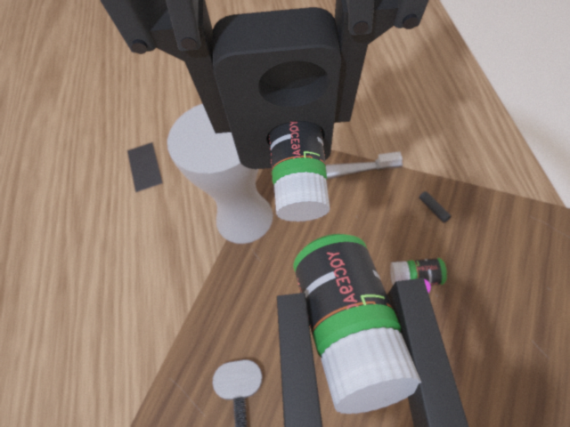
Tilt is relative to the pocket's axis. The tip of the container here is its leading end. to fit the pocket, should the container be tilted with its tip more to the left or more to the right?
right
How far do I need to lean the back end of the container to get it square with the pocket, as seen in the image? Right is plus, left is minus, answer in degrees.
-10°
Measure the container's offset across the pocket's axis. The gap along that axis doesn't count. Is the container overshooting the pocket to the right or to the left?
right
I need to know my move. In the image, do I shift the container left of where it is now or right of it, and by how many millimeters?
Left of it, 5.1 mm
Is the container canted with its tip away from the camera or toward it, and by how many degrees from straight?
Tip away from the camera, 18°
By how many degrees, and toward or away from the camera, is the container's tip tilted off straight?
18 degrees, away from the camera.
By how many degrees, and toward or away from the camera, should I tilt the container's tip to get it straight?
18 degrees, toward the camera.
